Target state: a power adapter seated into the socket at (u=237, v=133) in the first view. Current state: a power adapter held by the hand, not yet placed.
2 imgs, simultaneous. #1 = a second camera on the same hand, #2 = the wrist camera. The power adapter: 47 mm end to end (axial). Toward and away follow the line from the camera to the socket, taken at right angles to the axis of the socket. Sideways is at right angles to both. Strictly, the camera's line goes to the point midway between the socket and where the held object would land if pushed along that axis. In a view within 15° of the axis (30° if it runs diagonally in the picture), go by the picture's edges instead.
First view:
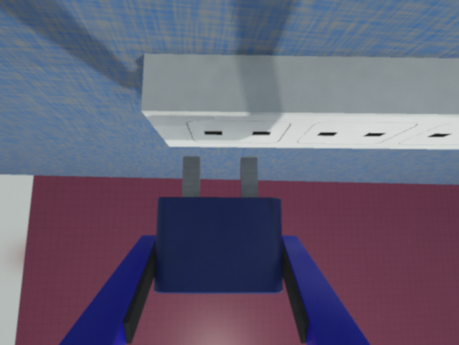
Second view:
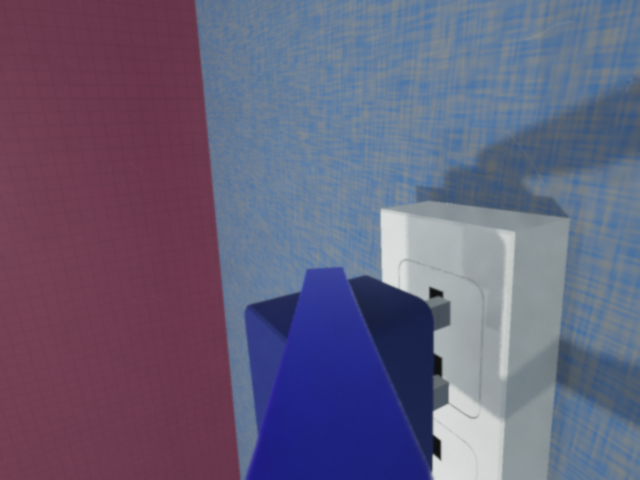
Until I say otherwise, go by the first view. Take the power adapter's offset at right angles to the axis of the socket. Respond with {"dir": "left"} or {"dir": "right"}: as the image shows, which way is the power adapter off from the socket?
{"dir": "left"}

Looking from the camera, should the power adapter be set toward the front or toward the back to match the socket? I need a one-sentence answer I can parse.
It should be set toward the back.

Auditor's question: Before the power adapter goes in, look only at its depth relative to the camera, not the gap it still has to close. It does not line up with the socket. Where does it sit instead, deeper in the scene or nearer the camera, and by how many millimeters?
Nearer the camera, 18.0 mm

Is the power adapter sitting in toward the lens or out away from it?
in
